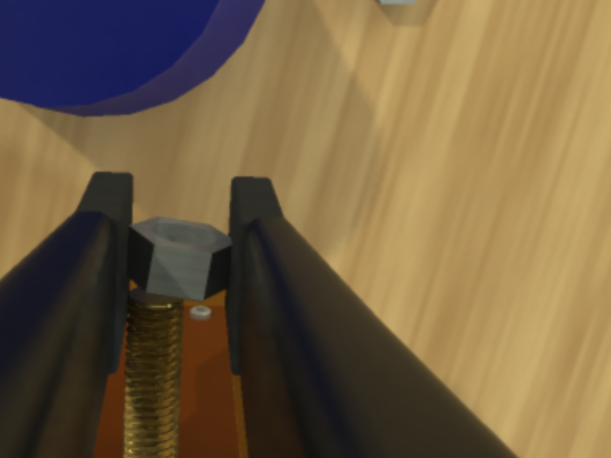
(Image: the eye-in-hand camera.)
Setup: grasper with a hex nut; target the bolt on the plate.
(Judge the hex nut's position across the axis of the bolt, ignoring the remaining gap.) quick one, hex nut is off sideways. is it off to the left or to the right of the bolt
to the right
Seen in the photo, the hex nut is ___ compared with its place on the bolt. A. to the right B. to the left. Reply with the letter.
A
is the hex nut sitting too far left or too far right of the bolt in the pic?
too far right
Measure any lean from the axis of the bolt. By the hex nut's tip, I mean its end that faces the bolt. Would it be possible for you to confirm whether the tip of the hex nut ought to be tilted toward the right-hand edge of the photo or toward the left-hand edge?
It ought to be tilted toward the right-hand edge.
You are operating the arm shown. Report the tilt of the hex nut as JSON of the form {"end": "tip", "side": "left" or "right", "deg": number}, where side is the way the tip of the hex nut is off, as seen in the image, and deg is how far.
{"end": "tip", "side": "left", "deg": 8}
